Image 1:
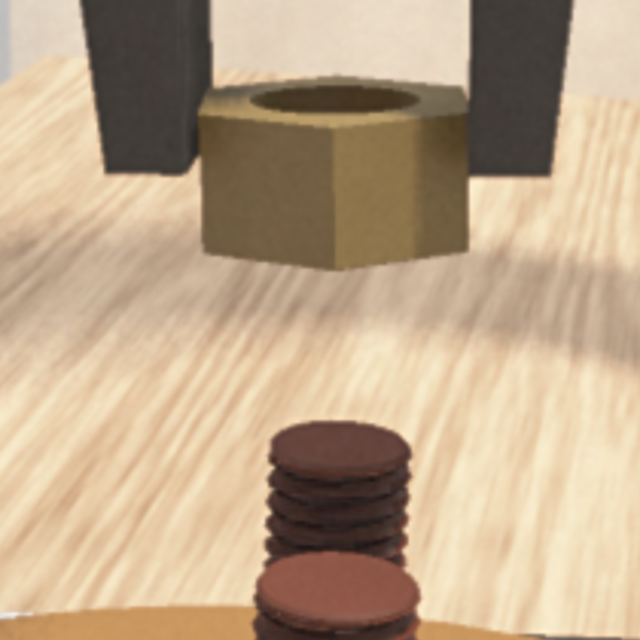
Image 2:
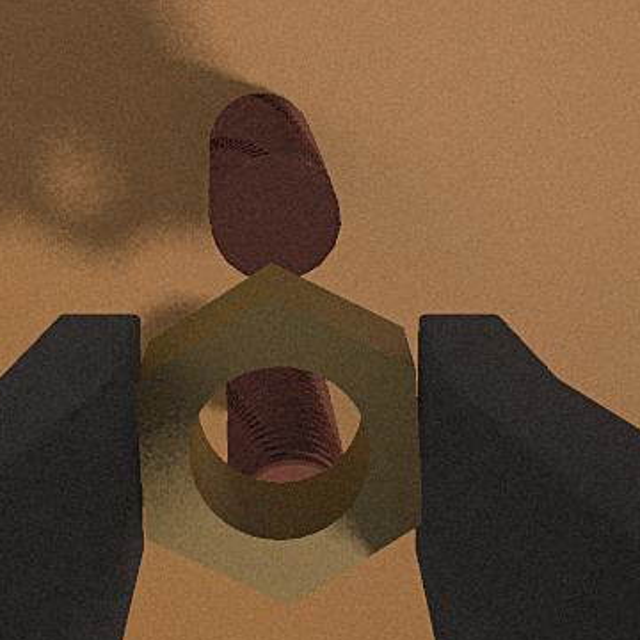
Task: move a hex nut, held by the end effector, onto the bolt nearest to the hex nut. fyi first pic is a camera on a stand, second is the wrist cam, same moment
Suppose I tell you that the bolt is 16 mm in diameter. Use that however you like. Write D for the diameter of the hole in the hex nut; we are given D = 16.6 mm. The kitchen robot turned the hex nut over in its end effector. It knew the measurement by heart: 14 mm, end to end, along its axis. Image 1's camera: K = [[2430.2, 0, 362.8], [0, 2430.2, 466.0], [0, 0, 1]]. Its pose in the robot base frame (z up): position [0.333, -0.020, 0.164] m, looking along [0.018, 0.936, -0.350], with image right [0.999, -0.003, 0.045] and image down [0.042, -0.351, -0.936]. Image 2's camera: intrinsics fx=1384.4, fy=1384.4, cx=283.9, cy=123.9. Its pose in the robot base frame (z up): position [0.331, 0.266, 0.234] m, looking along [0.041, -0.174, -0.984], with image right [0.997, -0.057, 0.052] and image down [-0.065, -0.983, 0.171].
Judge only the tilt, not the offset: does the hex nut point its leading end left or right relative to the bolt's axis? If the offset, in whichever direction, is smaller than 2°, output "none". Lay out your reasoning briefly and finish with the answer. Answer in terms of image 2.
Leading end at (280, 404)
10 mm back along its center line: (279, 440)
If it were straight, that would be at (285, 443)
The difference has a component of 4.9 px left
At about 10.62 px/mm, that's 4.9 / 10.62 = 0.5 mm
Its rear end leans asin(0.5 / 10) = 3° that way, so its leading end points right
Answer: right
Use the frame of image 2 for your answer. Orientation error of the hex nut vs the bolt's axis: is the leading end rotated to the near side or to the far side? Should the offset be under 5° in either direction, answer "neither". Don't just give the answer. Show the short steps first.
If it were straight, the hex nut would be seen about 21° from end-on
It's seen about 19° from end-on
Its rear end leans 21 - 19 = 2° to the near side, so its leading end points to the far side
Answer: neither
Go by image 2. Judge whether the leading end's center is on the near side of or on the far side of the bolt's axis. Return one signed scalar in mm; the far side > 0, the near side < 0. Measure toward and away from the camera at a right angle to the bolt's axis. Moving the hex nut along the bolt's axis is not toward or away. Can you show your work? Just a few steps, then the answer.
Image 2: leading end at (280, 404), bolt at (275, 220)
Image 1: leading end at (336, 236), bolt at (340, 442)
Let g be the gap along the axis, d the offset away from image 2's camera, and s the offset to the right in image 2
s ≈ -2.6 mm
In image 2 it looks 18.4 mm out along the axis: 0.24 g + 0.97 d + 0.03 s = 18.4
In image 1 it looks 20.3 mm out along the axis: 0.94 g - 0.34 d + 0.03 s = 20.3
Solving: g = 26.2 mm, d = 12.6 mm
Answer: 12.6
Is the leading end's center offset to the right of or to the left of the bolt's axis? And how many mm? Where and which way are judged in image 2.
2.6 mm left
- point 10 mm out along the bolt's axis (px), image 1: (344, 353)
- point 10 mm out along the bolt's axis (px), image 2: (279, 241)
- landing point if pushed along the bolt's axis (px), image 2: (269, 323)
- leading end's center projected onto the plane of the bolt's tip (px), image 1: (325, 483)
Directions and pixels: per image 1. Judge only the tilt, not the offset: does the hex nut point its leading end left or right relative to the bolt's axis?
right
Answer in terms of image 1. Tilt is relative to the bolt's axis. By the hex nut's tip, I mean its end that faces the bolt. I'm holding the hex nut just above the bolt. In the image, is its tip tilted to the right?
Yes
